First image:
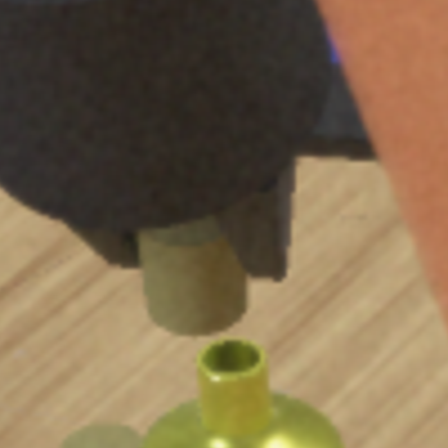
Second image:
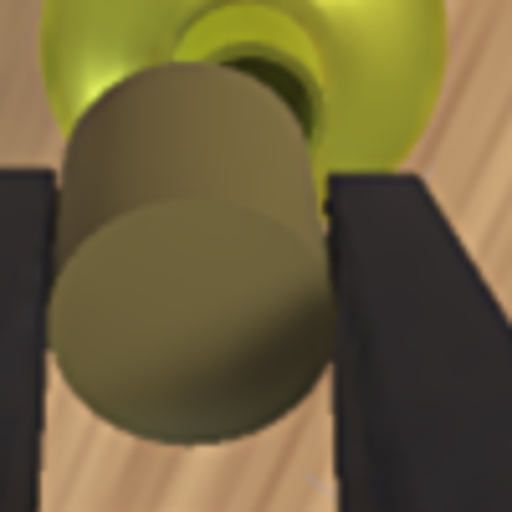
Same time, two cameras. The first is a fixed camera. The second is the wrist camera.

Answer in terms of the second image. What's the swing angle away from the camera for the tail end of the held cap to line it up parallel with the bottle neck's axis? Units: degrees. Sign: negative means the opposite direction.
-7.7

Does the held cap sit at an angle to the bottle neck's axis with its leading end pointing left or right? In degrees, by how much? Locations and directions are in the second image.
Left, 1.3°

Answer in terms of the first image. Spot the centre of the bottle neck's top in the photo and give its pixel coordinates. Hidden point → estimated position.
(231,357)

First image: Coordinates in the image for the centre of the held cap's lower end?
(197,302)

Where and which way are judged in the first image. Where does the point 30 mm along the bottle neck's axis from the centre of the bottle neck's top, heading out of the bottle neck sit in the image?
(217,214)

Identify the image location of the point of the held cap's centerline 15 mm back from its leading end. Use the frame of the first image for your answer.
(190,238)

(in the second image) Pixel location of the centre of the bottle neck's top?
(249,119)

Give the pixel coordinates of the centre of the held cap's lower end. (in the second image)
(186,174)

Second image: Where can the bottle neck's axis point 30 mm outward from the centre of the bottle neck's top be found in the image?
(261,263)

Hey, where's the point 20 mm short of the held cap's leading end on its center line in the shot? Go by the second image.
(192,318)

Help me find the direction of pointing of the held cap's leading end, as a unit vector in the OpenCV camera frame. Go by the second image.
[-0.02, -0.46, 0.89]

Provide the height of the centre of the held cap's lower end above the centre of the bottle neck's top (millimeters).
11.6 mm

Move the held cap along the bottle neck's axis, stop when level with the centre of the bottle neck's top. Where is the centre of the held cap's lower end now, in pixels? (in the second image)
(187,125)

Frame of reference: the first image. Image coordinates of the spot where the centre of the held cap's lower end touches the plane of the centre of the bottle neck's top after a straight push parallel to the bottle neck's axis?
(203,357)

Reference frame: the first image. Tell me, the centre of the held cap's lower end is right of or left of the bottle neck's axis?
Left

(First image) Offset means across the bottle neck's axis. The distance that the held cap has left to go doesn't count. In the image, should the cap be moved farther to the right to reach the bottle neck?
Yes
